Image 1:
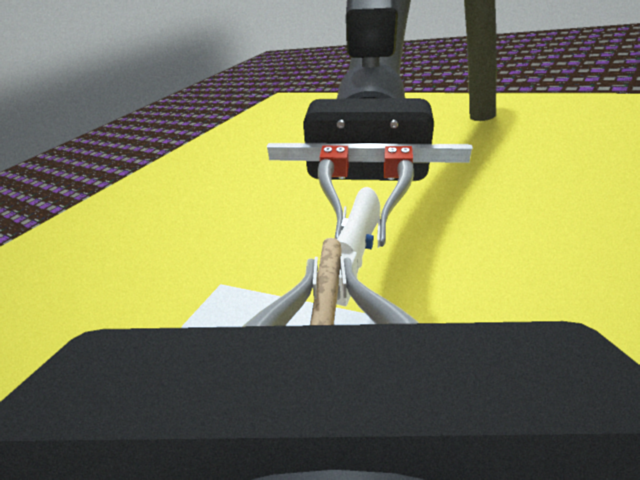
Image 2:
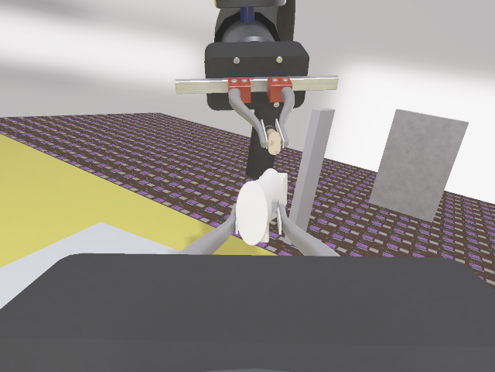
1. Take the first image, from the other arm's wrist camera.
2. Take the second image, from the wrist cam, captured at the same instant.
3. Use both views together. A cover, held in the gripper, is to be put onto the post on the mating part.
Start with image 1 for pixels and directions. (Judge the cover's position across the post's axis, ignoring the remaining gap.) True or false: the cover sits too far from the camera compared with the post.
True

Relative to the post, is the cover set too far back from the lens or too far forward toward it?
Too far back from the lens, 26.4 mm.

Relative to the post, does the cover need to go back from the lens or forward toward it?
Forward toward the lens, 26.4 mm.

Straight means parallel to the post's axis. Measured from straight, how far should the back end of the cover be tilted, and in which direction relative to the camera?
2.6°, away from the camera

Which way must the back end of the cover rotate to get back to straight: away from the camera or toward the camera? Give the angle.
Away from the camera, 2.6°

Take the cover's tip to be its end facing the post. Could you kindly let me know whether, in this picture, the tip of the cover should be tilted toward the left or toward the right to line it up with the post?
The tip should be tilted toward the right.
